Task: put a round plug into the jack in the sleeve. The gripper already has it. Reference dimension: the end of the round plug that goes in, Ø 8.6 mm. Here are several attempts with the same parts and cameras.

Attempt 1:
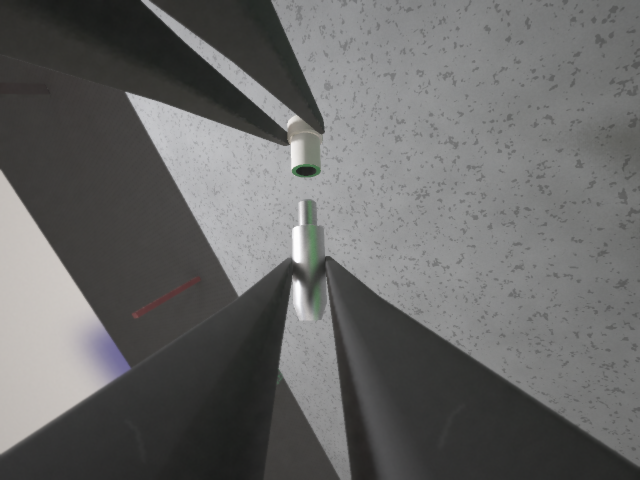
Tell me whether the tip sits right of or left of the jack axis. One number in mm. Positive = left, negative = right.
-0.1
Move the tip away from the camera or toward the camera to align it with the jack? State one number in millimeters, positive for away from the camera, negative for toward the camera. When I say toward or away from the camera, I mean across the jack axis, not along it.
-10.2
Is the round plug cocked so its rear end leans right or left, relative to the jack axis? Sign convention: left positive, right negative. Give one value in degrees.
0.0
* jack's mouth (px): (306, 171)
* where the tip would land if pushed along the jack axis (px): (306, 180)

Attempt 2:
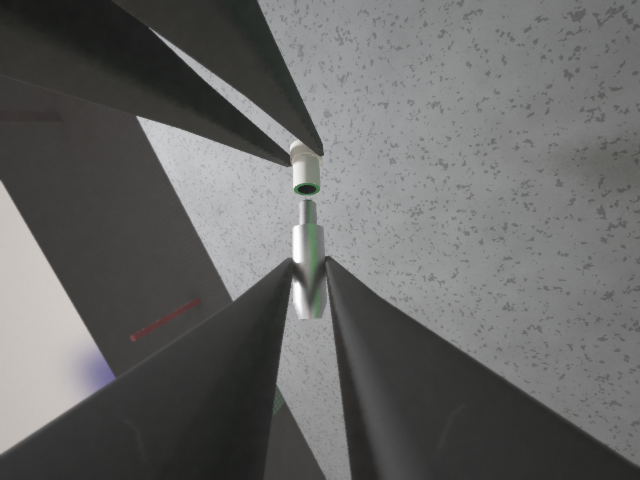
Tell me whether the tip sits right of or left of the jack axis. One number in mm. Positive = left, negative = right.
0.0
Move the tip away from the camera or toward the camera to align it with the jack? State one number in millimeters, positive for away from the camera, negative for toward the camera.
0.0
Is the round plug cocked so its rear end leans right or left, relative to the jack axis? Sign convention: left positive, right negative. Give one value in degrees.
0.0
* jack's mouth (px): (307, 189)
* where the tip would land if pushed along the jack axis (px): (307, 189)

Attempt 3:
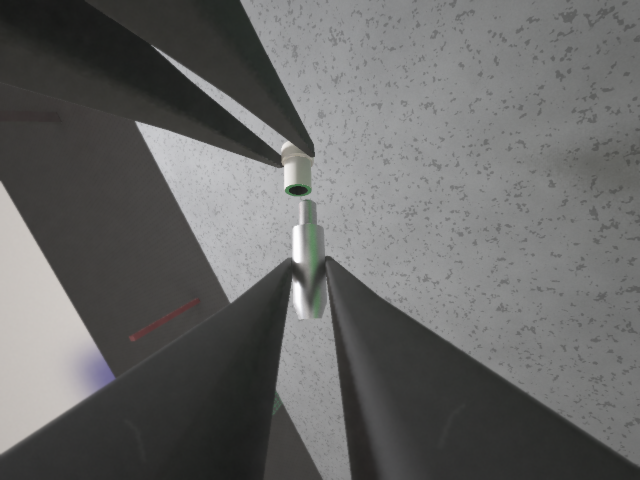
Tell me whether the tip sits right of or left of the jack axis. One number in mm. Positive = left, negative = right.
-4.3
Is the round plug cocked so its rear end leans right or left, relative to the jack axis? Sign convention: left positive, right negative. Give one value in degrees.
0.0
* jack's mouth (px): (298, 190)
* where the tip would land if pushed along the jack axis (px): (307, 190)

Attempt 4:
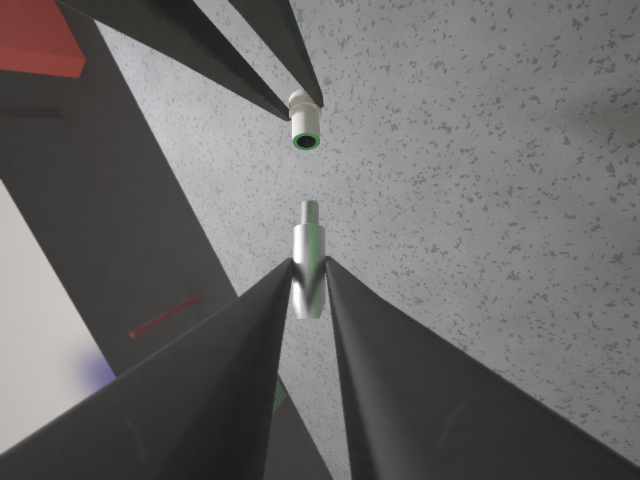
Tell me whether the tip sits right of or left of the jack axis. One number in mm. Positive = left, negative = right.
-0.8
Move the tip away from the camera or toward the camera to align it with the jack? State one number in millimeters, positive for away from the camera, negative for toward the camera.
-11.4
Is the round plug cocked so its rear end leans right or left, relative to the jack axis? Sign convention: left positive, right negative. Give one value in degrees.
2.1
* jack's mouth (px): (306, 141)
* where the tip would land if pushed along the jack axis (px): (308, 156)

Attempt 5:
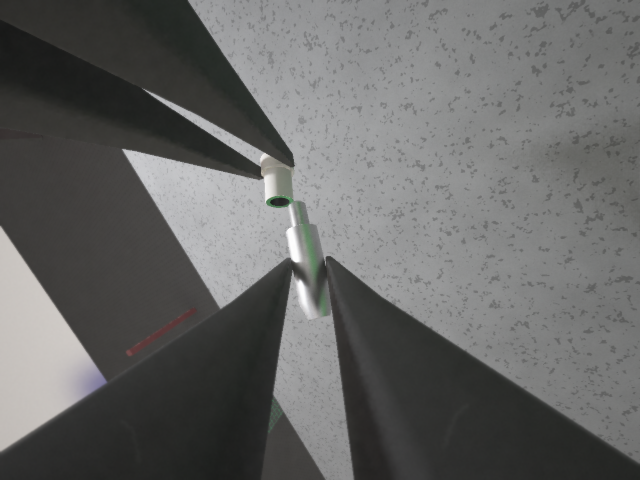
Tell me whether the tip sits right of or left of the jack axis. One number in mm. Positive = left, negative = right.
-7.7
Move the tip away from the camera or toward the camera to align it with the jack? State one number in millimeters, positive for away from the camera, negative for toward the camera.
-0.9
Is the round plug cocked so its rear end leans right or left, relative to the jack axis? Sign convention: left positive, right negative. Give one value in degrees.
-5.9
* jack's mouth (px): (279, 202)
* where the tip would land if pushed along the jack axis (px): (296, 201)
